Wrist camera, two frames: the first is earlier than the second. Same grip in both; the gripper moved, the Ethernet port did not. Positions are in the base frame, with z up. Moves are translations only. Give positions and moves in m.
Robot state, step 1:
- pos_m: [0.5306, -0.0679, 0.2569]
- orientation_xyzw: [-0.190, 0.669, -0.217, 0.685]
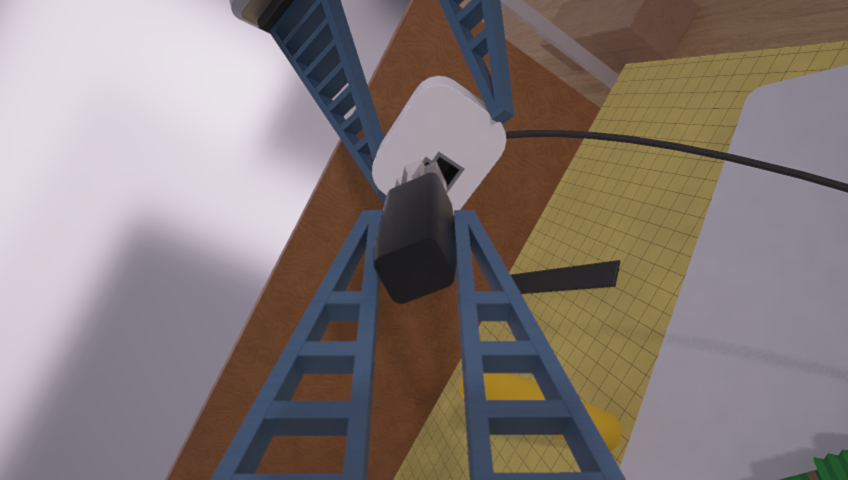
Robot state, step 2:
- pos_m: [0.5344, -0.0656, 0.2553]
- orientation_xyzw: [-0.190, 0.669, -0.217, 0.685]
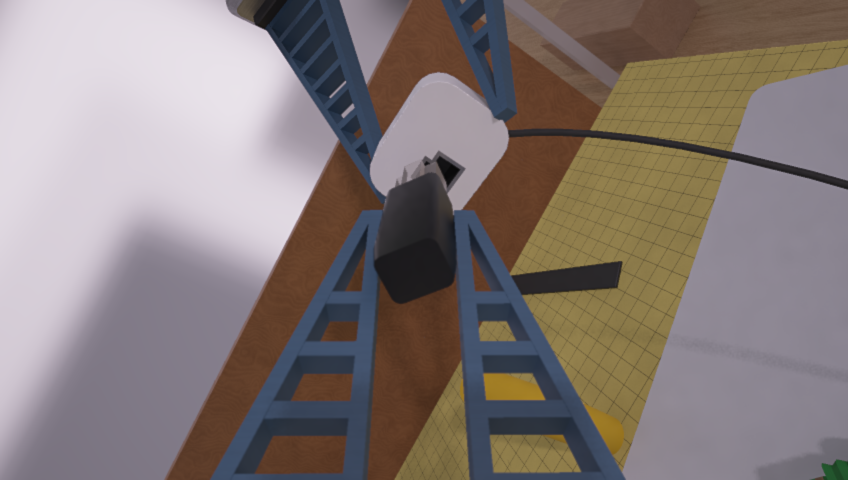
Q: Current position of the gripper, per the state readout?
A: [0.5344, -0.0656, 0.2553]
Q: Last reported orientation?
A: [-0.190, 0.669, -0.217, 0.685]
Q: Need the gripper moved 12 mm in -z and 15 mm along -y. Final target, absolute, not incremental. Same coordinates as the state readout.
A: [0.5344, -0.0806, 0.2433]
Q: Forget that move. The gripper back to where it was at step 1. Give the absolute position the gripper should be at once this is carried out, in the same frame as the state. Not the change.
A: [0.5306, -0.0679, 0.2569]
